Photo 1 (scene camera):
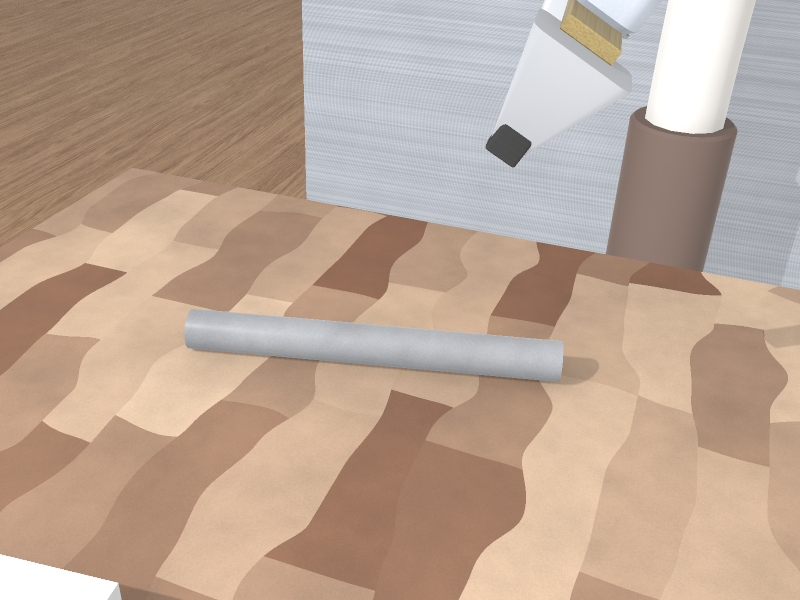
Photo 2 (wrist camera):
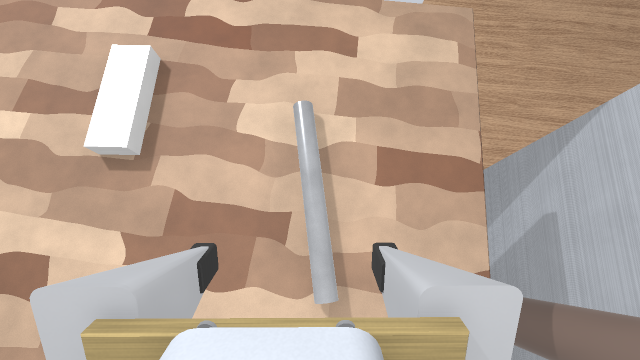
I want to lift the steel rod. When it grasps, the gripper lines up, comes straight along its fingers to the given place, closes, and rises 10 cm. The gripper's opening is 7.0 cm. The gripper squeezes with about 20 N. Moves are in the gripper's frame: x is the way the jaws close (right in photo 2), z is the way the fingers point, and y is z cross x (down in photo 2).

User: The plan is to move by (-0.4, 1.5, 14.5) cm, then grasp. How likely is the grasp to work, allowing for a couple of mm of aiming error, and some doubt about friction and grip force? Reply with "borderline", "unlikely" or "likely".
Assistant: likely

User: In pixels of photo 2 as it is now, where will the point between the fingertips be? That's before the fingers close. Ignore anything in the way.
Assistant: (302, 196)

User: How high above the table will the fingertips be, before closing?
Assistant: 0.7 cm

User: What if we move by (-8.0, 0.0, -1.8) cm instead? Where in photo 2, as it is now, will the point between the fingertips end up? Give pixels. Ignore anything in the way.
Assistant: (87, 280)

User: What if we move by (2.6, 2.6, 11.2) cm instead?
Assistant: (335, 218)

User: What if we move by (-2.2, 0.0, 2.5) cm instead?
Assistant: (258, 233)

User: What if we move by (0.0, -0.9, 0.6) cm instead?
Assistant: (295, 231)
